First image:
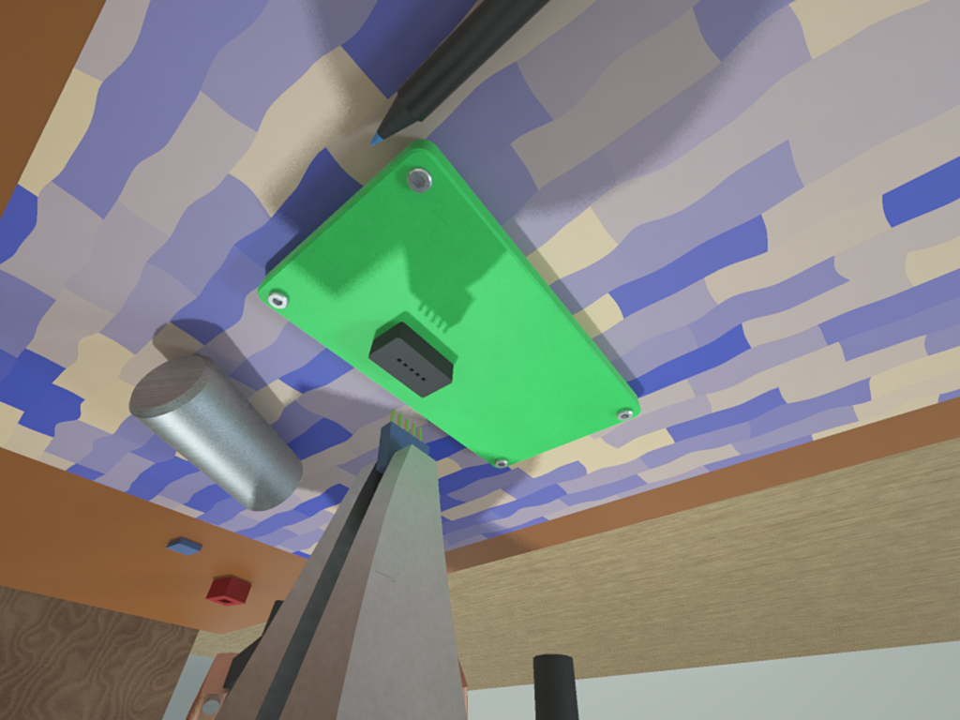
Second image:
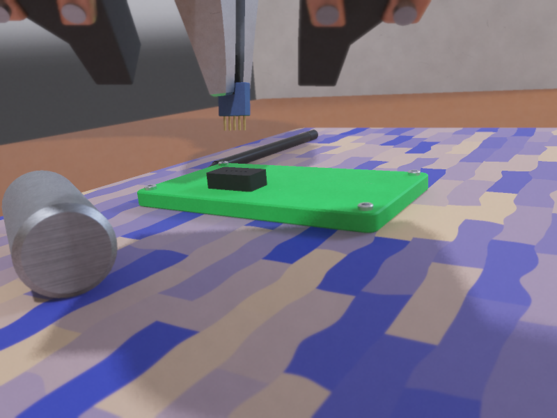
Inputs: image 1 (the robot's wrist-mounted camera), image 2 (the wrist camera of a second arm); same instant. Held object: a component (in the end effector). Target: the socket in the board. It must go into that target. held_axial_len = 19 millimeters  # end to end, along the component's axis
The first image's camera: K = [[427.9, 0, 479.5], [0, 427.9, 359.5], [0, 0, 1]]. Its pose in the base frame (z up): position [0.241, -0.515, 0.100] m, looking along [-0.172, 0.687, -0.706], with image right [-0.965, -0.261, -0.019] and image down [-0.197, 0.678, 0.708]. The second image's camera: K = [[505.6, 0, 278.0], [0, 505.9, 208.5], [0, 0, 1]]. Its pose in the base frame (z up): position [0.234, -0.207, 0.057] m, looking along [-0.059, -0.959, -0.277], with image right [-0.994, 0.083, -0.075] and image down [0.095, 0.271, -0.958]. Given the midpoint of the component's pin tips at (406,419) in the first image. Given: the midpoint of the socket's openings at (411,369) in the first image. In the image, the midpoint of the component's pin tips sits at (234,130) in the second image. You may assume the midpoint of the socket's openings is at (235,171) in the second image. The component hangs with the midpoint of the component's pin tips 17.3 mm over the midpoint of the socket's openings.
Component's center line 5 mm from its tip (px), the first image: (406,433)
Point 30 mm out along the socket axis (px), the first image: (395,458)
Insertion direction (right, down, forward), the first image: [0.02, -0.71, 0.71]
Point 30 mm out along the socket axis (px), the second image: (228,99)
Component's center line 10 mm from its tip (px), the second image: (234,105)
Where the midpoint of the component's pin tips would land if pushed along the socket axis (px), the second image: (238,171)
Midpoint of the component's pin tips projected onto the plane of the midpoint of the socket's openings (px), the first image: (415,372)
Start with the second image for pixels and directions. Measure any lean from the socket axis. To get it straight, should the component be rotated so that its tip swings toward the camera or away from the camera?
Away from the camera
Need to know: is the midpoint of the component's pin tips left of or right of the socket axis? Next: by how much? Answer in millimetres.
Right, 1 mm
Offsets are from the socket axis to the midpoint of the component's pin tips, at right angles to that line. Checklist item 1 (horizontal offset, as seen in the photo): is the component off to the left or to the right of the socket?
Right
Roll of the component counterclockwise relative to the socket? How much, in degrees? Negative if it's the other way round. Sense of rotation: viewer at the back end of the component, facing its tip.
0.1
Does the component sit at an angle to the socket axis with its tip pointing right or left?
Left
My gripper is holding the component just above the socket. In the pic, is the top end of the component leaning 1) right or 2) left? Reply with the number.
1
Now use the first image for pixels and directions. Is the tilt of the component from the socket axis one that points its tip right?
No
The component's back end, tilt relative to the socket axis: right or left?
Right
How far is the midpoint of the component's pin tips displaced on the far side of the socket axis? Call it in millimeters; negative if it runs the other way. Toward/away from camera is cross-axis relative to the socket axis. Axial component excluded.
1
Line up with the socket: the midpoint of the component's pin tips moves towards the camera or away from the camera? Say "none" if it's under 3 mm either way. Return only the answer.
none
